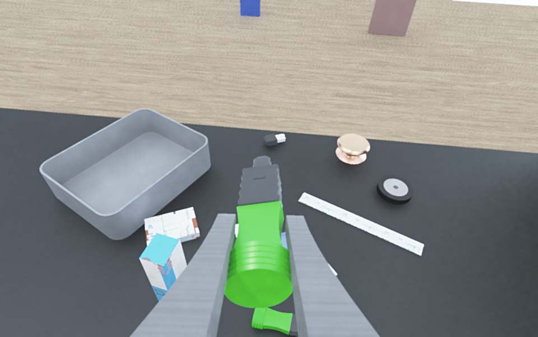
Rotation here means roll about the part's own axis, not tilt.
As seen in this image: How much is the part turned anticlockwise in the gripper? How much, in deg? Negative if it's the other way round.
11
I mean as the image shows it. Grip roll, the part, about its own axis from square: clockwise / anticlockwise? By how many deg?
anticlockwise, 11°
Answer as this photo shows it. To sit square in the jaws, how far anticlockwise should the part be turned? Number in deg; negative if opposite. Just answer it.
-11
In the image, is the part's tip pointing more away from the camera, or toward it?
away
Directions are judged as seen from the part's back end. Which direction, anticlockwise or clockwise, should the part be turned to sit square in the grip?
clockwise
